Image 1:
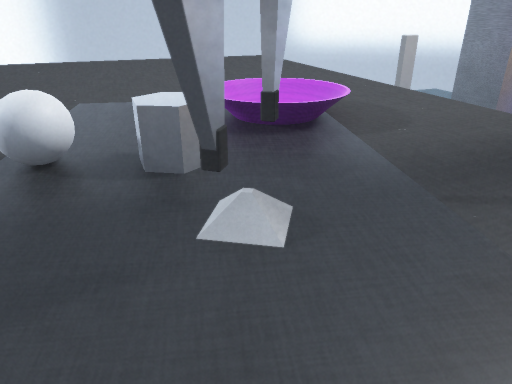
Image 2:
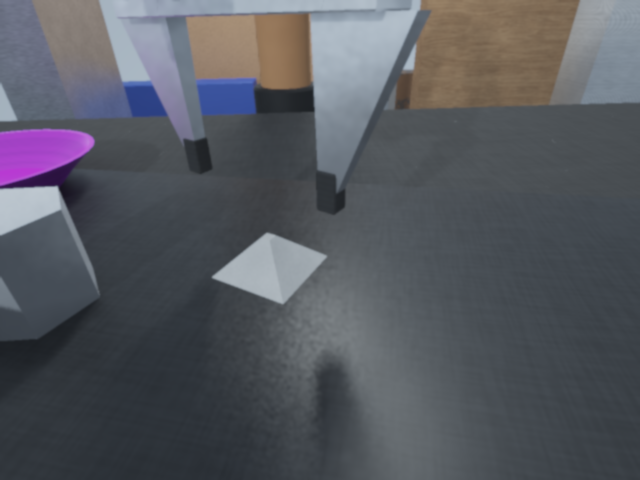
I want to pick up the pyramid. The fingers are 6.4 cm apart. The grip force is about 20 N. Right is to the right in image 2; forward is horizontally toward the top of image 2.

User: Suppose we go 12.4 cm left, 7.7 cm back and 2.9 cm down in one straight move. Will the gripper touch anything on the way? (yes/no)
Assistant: yes
